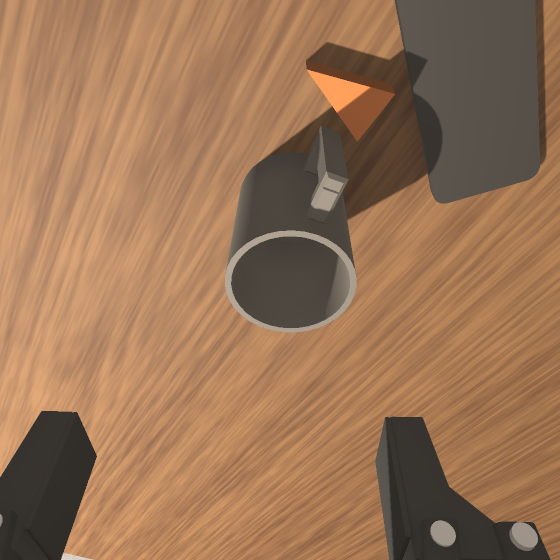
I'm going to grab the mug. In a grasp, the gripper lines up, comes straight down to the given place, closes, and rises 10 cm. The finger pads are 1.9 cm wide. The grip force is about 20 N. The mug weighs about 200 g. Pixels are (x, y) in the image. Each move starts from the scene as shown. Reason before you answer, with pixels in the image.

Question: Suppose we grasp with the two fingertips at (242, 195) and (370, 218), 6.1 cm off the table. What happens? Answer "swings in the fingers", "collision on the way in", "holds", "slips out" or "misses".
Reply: Way in: clear.
The fingers overlap it by 3.2 cm from their tips.
Width at the pads: 5.5 cm
Once gripped, the pads press on it about 30° from head-on.
Weight: about 200 g
Center of mass: (294, 225), 2.5 cm horizontally from the middle of where it's gripped
The pads can hold that.
Answer: holds

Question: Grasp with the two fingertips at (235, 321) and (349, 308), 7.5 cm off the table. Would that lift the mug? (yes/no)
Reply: Way in: clear.
The fingers overlap it by 1.8 cm from their tips.
They meet a corner or a slope.
That's too steep for friction to hold.
Answer: no
